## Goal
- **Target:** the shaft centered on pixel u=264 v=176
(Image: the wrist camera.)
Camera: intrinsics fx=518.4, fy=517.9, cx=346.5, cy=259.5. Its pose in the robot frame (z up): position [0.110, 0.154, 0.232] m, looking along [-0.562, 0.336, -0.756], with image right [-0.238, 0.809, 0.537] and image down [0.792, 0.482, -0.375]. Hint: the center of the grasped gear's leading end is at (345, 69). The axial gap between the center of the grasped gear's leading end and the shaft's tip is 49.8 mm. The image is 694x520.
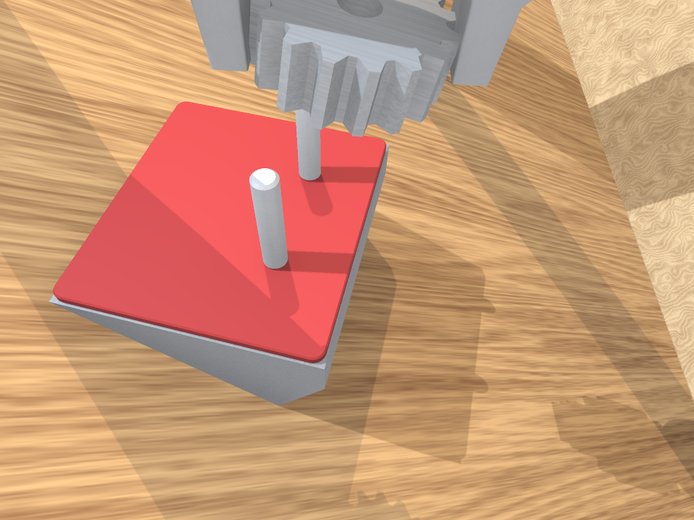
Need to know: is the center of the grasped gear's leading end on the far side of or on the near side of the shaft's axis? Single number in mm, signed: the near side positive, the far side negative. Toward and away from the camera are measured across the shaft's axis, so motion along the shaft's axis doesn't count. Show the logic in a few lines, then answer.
Leading end at (345, 69), shaft at (264, 176)
Gap along the axis ≈ 49.8 mm
Pushed straight on, it lands at (341, 197)
Its miss has a component of 24.2 px to the near side
Scale that way ≈ 2.15 px/mm
Offset = 24.2 / 2.15 = 11.3 mm
Answer: +11.3
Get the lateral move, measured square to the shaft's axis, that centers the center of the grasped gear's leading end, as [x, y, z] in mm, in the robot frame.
[-2.2, -24.1, -14.8]
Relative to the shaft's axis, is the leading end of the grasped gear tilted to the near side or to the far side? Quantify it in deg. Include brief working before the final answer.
Leading end at (345, 69)
10 mm back along its center line: (353, 34)
If it were straight, that would be at (347, 33)
The difference has a component of 0.5 px to the near side
At about 2.36 px/mm, that's 0.5 / 2.36 = 0.2 mm
Its tail end leans asin(0.2 / 10) = 1° that way, so its leading end points to the far side
Answer: Far side, 1 degree
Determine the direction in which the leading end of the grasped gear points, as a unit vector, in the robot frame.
[0.03, 0.39, -0.92]
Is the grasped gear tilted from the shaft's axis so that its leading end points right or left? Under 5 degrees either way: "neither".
Left
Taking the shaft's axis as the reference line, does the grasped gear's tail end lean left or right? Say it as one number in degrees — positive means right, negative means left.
+9
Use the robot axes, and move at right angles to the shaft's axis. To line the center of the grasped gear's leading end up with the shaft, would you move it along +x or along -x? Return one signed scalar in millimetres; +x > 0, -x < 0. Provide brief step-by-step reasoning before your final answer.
Move right ≈ -26.0 mm, along [-0.32, 0.81, 0.50]
Move to the far side ≈ 11.2 mm, along [-0.95, -0.28, -0.17]
x: -26.0 × -0.32 + 11.2 × -0.95 = -2.3 mm
Answer: -2.3
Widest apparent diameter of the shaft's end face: 23 px
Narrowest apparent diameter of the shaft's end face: 17 px
